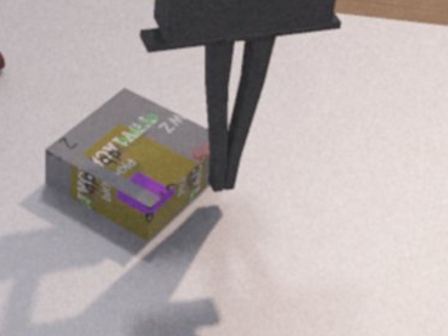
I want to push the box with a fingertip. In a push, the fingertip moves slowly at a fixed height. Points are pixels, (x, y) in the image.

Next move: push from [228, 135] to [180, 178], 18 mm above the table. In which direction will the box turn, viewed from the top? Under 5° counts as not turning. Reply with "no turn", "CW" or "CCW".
CW
